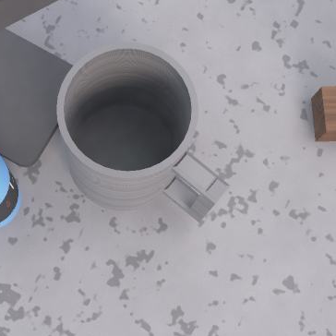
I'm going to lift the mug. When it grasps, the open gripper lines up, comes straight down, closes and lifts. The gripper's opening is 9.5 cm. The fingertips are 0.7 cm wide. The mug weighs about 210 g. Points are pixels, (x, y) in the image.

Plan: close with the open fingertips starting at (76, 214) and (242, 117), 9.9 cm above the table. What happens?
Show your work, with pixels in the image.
Way in: clear.
The fingers overlap it by 0.3 cm from their tips.
They meet a corner or a slope.
That's too steep for friction to hold.
Answer: It slips out as the fingers close.
